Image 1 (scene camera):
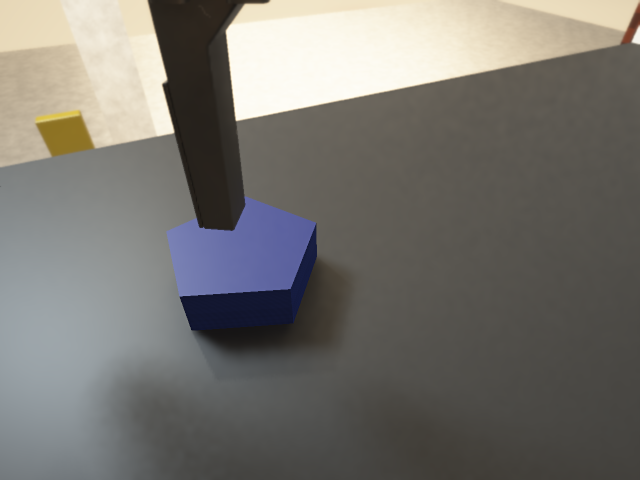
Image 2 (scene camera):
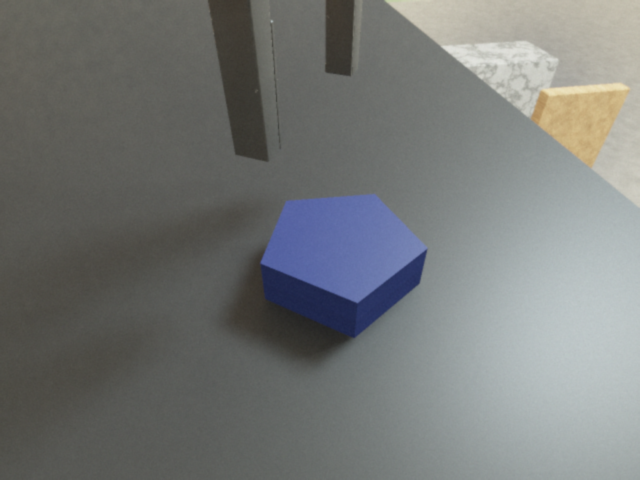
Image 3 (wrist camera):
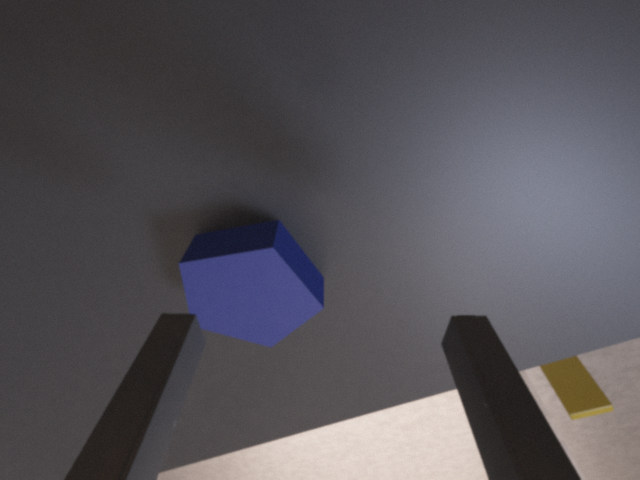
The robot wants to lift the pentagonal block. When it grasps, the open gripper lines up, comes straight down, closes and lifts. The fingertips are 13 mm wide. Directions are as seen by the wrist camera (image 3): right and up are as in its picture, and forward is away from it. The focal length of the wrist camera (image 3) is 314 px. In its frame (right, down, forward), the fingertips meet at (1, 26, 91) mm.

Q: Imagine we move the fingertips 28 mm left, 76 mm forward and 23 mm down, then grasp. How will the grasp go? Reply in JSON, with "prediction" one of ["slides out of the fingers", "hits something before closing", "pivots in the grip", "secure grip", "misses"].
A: {"prediction": "slides out of the fingers"}
